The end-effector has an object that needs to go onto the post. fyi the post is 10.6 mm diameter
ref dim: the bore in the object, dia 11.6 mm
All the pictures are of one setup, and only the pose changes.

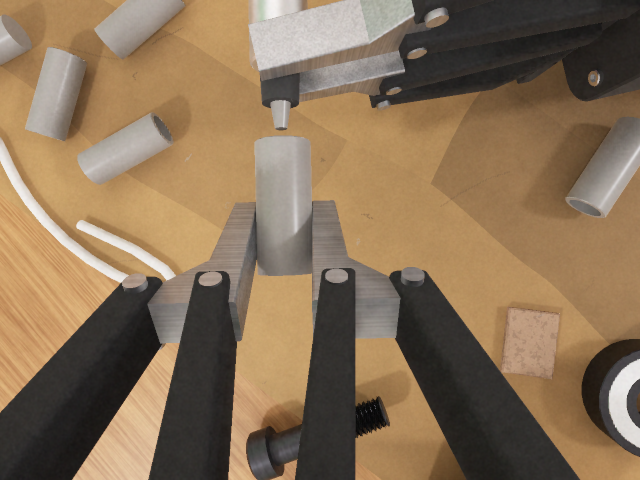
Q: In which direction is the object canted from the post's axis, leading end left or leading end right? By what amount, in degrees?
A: 0°

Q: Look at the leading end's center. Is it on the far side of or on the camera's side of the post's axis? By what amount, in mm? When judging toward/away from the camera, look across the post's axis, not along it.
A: far side, 4.0 mm

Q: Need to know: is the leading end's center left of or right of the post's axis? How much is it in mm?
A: right, 0.3 mm

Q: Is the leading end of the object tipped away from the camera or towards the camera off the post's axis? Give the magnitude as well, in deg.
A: 0°

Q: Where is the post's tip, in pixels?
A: [281, 128]

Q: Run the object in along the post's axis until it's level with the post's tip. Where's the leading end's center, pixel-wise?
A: [282, 132]

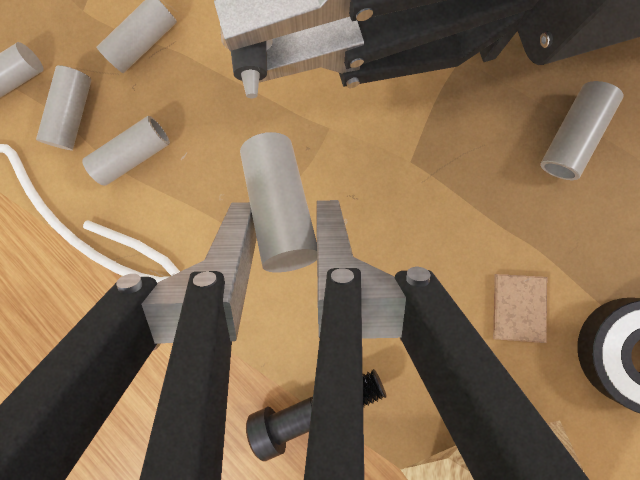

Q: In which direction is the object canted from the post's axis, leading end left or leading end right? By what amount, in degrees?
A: left, 7°

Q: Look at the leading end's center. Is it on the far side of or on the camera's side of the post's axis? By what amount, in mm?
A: far side, 1.1 mm

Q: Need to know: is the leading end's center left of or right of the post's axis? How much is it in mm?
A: right, 3.0 mm

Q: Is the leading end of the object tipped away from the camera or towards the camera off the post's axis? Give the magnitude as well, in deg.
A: away, 18°

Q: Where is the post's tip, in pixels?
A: [251, 95]

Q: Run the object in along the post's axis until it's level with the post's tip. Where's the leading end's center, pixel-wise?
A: [262, 97]

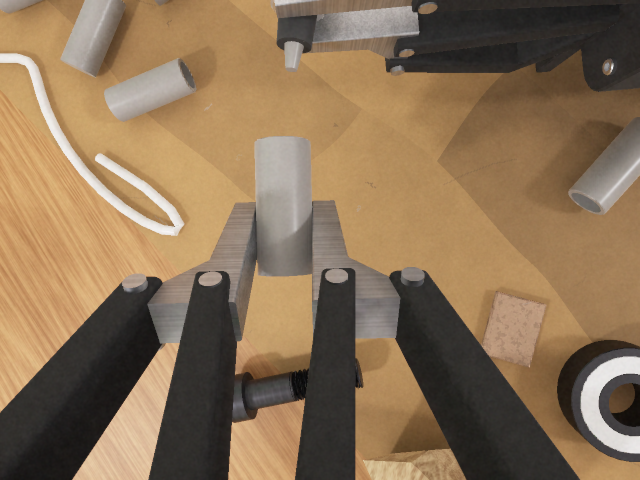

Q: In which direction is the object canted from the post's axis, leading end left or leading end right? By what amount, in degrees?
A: left, 8°

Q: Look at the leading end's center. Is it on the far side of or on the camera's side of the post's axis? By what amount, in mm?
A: camera's side, 1.5 mm

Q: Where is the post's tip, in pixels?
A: [291, 69]

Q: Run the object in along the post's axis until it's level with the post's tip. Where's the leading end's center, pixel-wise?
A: [291, 67]
